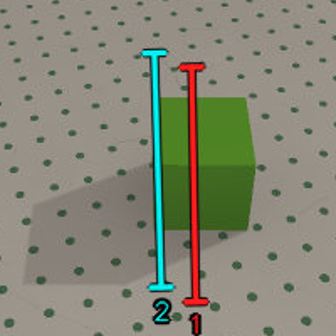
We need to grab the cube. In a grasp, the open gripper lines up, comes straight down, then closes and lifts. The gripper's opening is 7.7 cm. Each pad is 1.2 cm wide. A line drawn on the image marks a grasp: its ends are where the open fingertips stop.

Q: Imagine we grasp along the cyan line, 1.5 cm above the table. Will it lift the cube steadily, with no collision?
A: Yes
